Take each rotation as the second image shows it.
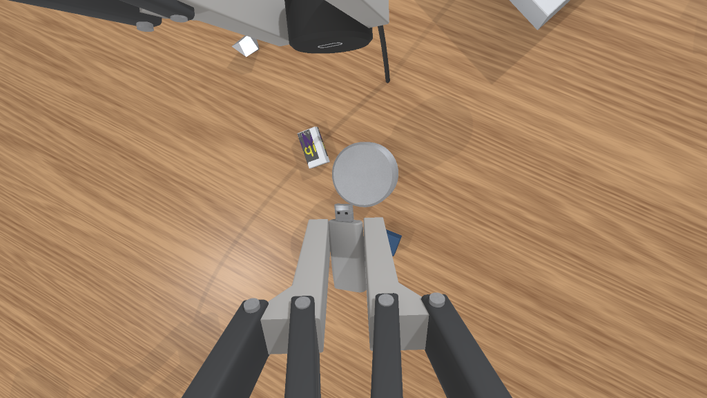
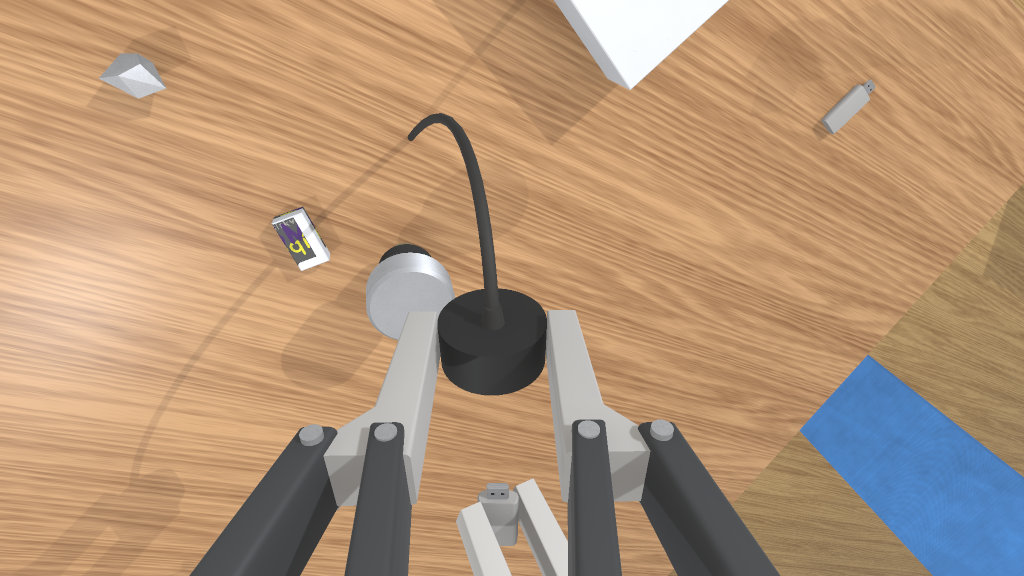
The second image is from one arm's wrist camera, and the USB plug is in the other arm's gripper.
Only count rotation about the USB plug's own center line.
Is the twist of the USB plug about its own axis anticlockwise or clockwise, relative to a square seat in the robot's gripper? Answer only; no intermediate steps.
Clockwise
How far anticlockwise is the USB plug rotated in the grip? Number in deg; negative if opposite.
-29
